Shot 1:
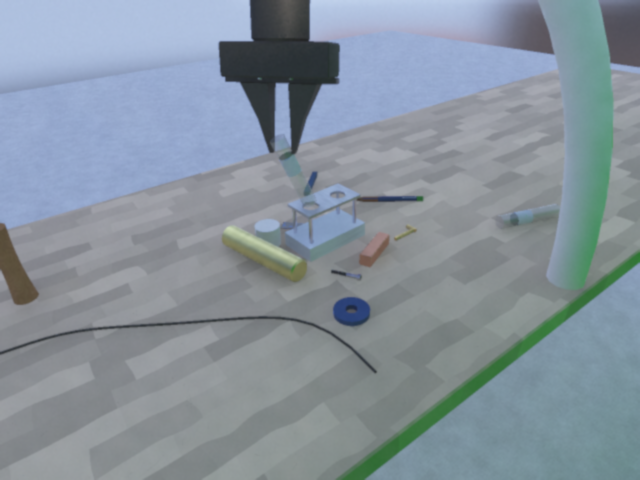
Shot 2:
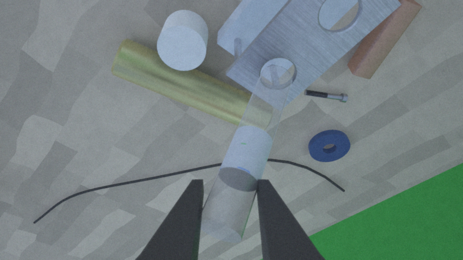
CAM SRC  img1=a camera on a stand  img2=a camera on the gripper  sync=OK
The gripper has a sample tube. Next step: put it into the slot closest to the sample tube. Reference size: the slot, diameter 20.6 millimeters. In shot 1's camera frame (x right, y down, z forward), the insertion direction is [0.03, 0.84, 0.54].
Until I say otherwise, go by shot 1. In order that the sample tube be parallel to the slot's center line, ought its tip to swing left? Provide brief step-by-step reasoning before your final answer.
Tip at x=310, y=203
50 mm back along its center line: x=293, y=170
If it were straight, that would be at x=308, y=166
The difference has a component of 15.0 px left
At about 0.84 px/mm, that's 15.0 / 0.84 = 17.9 mm
Its tail end leans asin(17.9 / 50) = 21° that way, so its tip points right
Final answer: Yes

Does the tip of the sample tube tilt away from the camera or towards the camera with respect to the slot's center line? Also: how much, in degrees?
Away, 4°

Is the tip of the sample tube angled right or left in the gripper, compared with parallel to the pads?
Right

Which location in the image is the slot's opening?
x=311, y=205

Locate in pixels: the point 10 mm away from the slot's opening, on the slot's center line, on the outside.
x=310, y=198

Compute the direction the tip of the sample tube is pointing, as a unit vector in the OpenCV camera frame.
[0.38, 0.73, 0.56]

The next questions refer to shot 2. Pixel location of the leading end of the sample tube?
x=276, y=77

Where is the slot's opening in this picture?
x=277, y=74

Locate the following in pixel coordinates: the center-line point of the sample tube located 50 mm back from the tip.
x=252, y=143

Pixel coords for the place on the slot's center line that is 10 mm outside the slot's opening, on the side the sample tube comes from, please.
x=280, y=83

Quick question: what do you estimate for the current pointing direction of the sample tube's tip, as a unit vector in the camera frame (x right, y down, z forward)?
[0.33, -0.73, 0.60]

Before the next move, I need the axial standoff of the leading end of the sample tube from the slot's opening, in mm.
3.1 mm

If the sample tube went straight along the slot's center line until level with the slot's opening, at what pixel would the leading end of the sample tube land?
x=276, y=74

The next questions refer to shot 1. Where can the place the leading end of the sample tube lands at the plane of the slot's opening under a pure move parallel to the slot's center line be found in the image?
x=310, y=205
